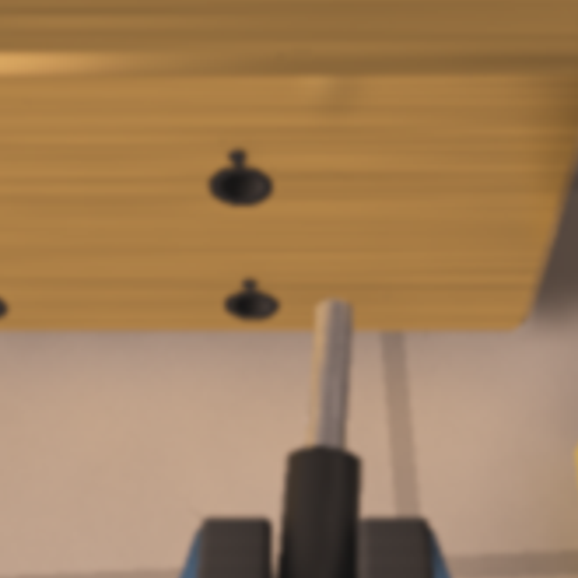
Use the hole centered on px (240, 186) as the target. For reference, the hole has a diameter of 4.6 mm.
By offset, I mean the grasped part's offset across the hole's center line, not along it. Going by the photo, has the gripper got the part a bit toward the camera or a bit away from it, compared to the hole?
A bit away from the camera, 1.7 mm.
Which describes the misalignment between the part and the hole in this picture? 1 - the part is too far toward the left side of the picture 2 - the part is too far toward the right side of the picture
2
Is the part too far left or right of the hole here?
right
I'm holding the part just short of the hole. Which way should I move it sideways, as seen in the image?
Left.
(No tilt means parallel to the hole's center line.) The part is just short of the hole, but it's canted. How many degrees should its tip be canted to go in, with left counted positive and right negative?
+4°
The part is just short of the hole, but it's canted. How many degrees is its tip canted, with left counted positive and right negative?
-4°
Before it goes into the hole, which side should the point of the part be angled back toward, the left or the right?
It should be angled back toward the left.
